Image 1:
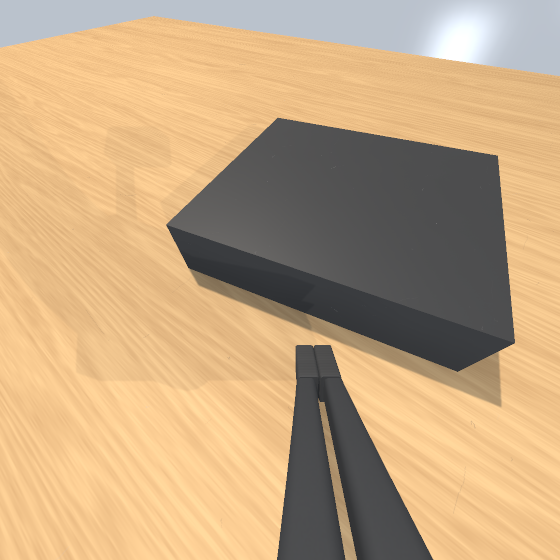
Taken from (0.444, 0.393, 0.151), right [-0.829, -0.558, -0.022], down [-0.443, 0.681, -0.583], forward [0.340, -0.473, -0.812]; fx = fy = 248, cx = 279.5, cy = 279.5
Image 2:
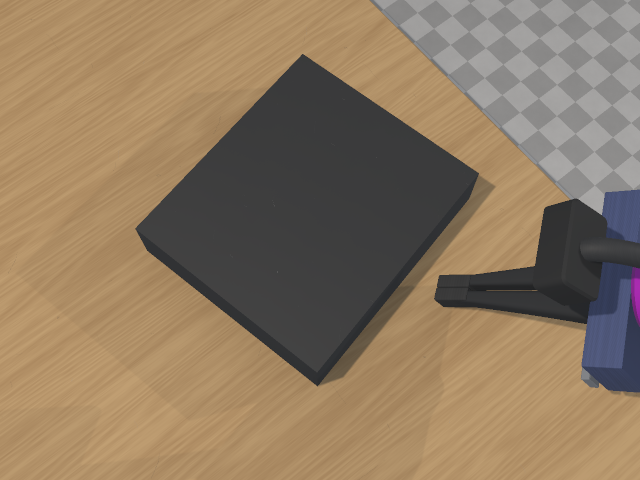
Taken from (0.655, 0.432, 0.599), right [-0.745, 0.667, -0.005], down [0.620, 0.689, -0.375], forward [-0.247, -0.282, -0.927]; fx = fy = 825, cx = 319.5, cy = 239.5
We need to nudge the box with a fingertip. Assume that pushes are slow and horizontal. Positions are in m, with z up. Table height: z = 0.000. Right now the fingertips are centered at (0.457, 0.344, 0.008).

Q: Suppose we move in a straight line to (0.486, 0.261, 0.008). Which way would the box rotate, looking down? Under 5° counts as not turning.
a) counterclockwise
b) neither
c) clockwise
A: b
